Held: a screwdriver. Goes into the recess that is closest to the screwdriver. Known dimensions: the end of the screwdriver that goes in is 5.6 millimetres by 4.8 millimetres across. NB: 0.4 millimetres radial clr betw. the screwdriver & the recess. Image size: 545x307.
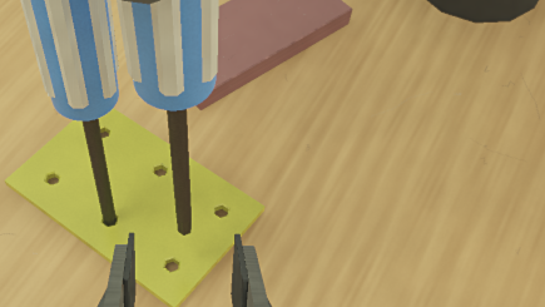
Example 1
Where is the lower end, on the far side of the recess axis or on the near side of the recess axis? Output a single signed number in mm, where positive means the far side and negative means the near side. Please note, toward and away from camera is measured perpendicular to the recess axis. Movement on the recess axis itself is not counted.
1.4
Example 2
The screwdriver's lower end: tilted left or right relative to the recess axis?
Right
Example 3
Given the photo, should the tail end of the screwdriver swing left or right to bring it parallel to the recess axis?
Right
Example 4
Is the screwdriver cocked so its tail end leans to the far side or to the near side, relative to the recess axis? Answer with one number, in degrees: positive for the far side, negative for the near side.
-2
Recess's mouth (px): (171, 264)
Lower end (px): (184, 229)
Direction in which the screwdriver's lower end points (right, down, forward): [0.04, 0.45, 0.89]
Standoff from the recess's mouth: 24.4 mm
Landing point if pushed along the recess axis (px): (185, 260)
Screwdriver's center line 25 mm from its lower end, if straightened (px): (184, 191)
